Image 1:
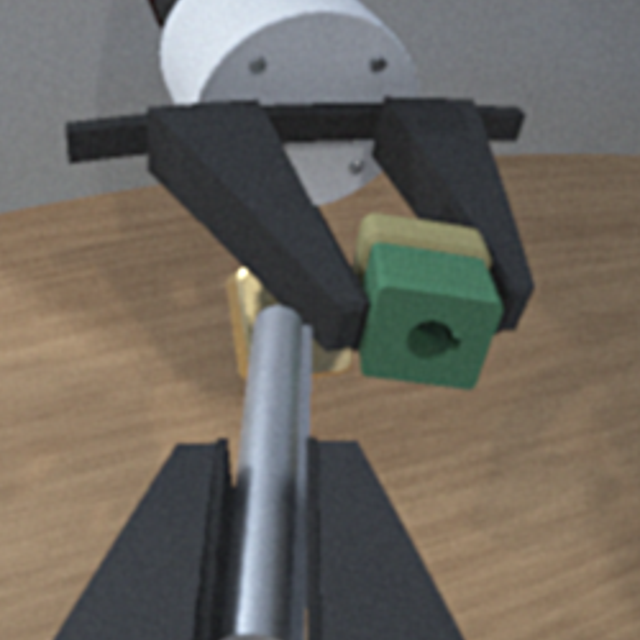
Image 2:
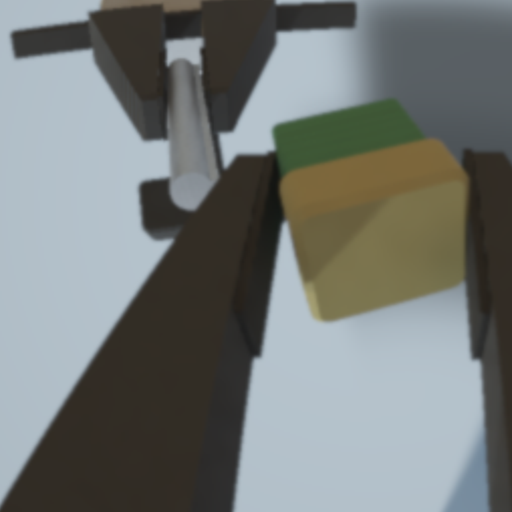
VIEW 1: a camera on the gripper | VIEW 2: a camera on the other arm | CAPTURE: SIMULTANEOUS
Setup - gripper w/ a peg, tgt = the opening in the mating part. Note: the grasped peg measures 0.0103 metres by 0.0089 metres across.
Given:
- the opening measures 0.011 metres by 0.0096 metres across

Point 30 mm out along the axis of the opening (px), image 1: (452, 443)
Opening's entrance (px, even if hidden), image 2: (342, 159)
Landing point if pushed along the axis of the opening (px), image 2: (193, 212)
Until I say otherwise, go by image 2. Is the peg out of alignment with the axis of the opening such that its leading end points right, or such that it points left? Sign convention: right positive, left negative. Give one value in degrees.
+1
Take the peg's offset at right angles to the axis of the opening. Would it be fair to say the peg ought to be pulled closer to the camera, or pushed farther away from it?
pulled
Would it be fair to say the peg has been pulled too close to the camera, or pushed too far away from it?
pushed
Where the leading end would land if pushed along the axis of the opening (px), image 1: (279, 304)
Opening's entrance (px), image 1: (430, 340)
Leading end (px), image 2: (192, 191)
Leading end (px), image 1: (278, 327)
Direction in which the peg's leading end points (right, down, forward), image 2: [0.31, 0.53, -0.79]
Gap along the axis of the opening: 7.7 mm
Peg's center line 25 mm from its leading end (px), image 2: (186, 136)
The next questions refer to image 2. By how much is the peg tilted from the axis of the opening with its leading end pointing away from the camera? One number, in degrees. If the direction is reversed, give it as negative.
-1
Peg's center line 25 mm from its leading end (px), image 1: (271, 413)
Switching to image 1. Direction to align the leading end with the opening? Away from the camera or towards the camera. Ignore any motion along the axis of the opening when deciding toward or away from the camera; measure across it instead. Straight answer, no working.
Away
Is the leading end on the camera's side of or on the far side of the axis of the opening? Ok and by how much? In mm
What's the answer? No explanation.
11.8 mm to the camera's side
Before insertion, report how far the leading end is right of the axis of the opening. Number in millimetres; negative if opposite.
-28.3
